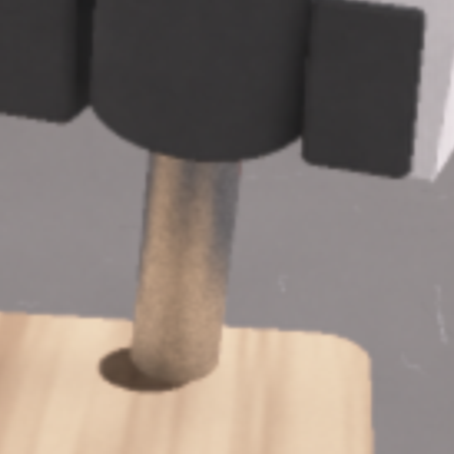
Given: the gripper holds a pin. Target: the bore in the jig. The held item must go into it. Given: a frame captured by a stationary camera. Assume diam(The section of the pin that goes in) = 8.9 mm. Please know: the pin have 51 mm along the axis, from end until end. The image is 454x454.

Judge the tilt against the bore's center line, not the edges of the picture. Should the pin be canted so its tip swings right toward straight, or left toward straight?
Right
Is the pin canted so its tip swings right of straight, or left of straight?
Left
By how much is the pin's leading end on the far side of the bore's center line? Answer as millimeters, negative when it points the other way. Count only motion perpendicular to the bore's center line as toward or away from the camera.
+1
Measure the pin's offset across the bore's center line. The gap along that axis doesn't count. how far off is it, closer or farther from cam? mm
farther, 1 mm
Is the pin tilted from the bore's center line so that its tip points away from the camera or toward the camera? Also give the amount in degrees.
8.8° away
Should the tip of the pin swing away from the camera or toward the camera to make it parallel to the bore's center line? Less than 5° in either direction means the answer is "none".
toward
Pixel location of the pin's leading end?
[174, 355]
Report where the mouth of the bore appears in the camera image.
[147, 368]
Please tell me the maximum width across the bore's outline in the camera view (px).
100
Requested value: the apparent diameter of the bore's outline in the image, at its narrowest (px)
47
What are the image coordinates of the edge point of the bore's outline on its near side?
[146, 392]
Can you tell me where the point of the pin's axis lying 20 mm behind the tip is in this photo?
[192, 185]
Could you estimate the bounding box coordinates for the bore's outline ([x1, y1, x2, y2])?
[97, 345, 197, 392]
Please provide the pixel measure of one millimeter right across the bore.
10.1
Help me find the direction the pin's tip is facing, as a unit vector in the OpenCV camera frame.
[-0.09, 0.84, 0.53]
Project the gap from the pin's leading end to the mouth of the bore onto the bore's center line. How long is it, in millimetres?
1 mm
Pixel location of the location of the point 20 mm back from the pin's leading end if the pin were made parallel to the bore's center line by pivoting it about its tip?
[182, 170]
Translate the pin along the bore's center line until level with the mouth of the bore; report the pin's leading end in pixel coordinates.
[174, 363]
